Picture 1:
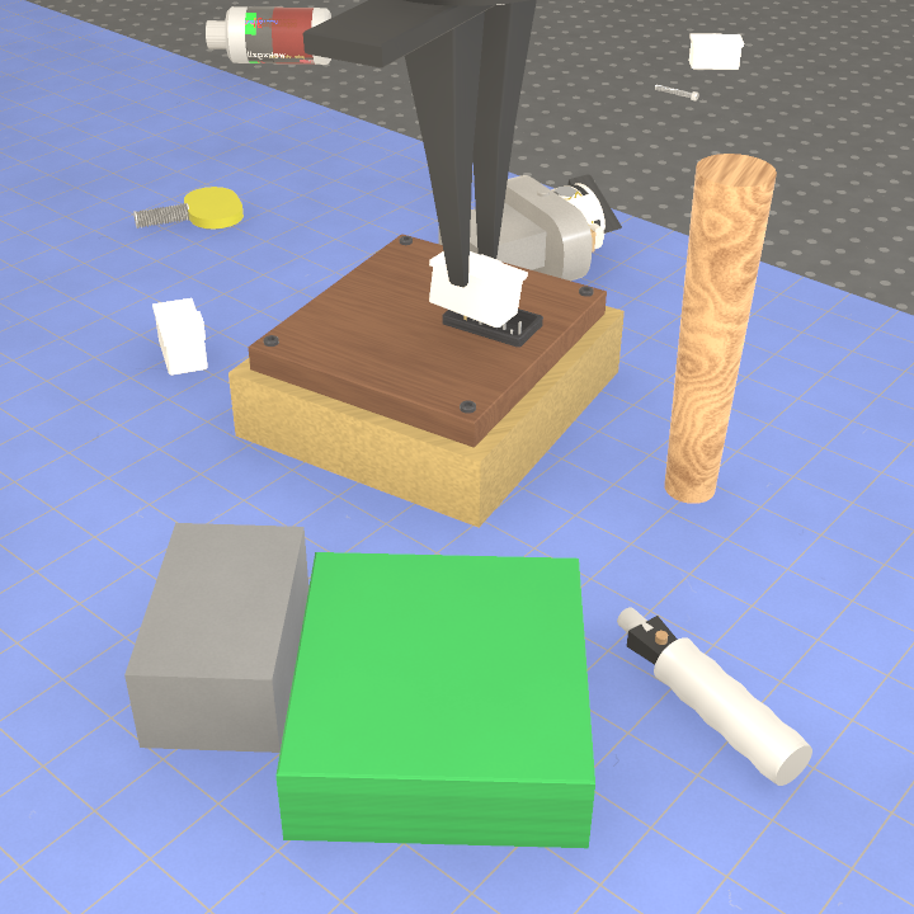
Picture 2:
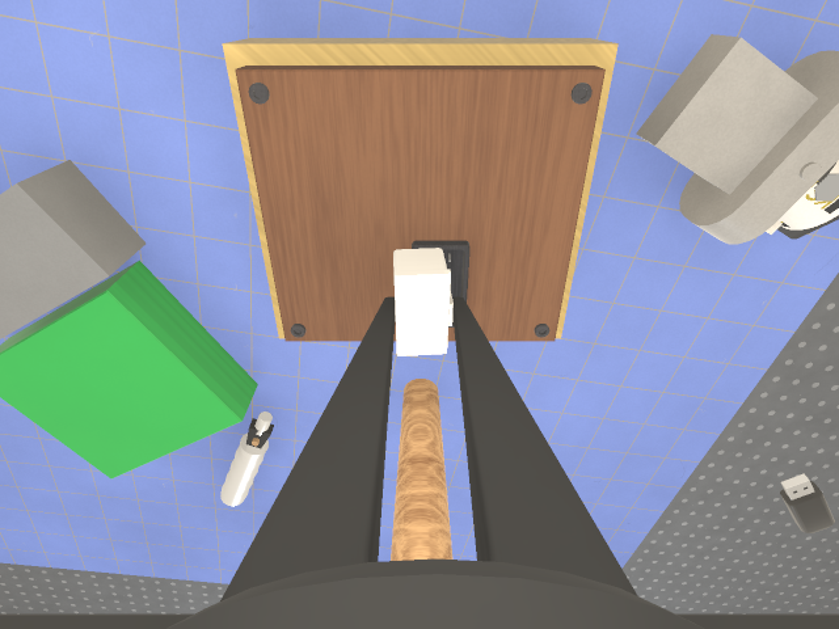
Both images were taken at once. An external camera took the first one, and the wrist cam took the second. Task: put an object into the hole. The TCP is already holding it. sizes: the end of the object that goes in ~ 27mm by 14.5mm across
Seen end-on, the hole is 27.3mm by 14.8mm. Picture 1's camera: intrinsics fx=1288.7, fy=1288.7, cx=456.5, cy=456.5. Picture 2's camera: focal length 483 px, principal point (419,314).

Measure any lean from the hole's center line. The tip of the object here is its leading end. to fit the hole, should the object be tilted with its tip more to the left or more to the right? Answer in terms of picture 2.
right
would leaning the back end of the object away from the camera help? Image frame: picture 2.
no
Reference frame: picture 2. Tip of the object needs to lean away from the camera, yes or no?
Yes
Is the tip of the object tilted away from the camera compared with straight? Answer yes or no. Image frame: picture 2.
no
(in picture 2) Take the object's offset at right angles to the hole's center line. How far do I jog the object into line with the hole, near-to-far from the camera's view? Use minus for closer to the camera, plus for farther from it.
+4.0 mm
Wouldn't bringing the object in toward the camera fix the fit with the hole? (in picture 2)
No
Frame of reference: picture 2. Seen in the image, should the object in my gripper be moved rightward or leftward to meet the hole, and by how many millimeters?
Rightward, 6.8 mm
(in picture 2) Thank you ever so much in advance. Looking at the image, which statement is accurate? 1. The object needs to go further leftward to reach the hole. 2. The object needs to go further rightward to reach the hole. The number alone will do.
2
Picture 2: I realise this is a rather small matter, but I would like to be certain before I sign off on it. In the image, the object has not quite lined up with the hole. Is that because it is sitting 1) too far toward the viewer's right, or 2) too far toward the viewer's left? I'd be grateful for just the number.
2
